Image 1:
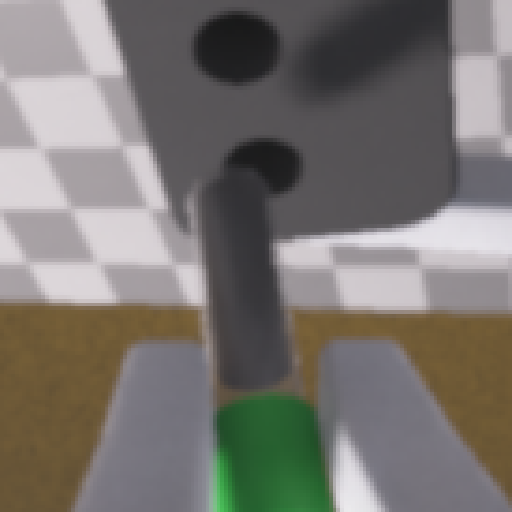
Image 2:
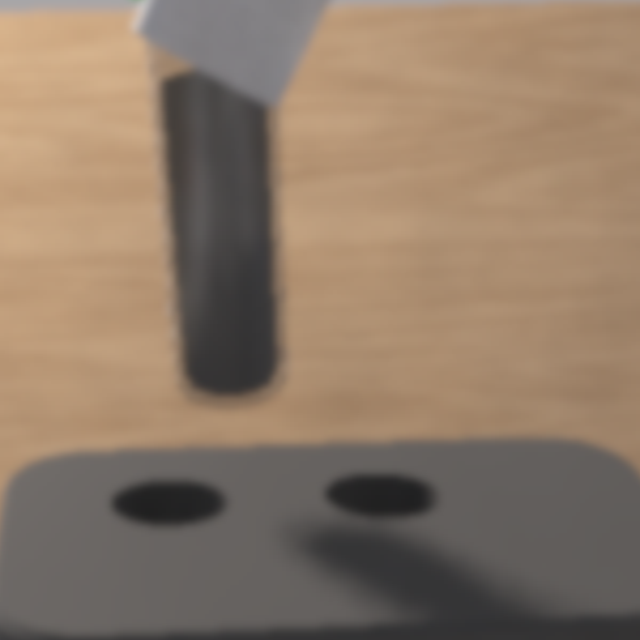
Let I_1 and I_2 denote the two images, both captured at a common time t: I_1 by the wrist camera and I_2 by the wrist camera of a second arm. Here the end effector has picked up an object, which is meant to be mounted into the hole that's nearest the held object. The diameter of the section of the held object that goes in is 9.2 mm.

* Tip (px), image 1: (228, 192)
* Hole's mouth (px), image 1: (263, 168)
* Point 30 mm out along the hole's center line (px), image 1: (260, 370)
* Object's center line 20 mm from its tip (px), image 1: (249, 337)
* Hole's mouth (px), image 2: (169, 502)
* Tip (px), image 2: (232, 386)
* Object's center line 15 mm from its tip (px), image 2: (221, 205)
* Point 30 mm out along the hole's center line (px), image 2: (161, 120)
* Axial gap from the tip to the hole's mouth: 8.8 mm
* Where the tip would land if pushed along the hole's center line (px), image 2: (231, 485)
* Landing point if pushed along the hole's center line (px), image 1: (230, 138)
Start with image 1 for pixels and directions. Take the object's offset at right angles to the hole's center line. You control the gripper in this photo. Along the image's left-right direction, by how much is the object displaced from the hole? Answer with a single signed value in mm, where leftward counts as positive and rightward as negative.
+4.0 mm
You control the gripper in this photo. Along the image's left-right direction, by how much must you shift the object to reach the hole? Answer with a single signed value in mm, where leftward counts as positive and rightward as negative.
-4.0 mm
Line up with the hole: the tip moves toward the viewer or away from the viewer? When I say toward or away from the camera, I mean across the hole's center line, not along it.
Away
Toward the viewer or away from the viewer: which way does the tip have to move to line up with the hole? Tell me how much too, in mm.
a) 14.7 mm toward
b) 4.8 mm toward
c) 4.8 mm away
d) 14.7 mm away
c
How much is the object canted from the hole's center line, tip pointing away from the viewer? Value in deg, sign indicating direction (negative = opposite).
-3
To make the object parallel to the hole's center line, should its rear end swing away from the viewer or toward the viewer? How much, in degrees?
Toward, 3 degrees
